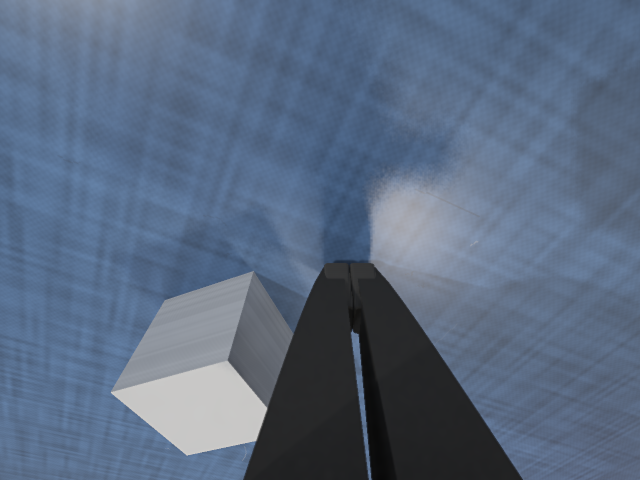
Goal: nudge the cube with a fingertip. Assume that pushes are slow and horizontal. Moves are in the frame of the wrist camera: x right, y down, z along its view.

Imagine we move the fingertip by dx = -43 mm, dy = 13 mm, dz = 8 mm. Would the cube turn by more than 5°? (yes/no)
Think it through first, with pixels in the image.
The push goes from [348, 275] to [244, 303].
In the image, it goes mostly left.
The center of mass is at [221, 360]. Projected to the push's height, it's at [231, 328].
The push's line passes above the center of mass.
Pushing left, above the center of mass, turns it counterclockwise.
Answer: yes
